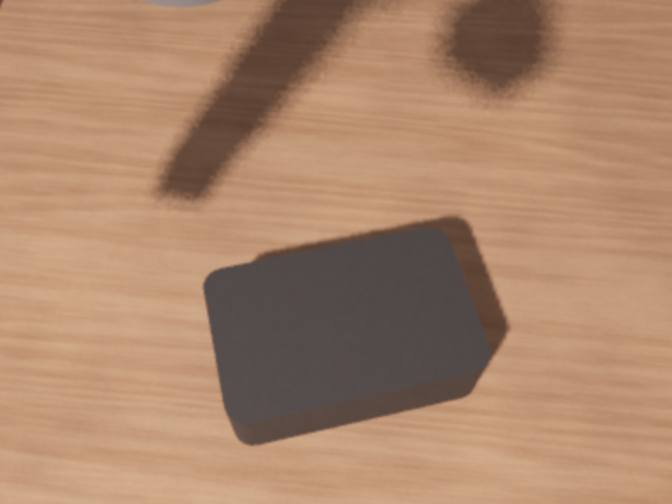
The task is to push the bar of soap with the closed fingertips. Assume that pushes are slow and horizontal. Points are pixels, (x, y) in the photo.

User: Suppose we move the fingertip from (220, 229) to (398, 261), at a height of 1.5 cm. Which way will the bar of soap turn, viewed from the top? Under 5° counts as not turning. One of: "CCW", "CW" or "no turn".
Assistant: CW
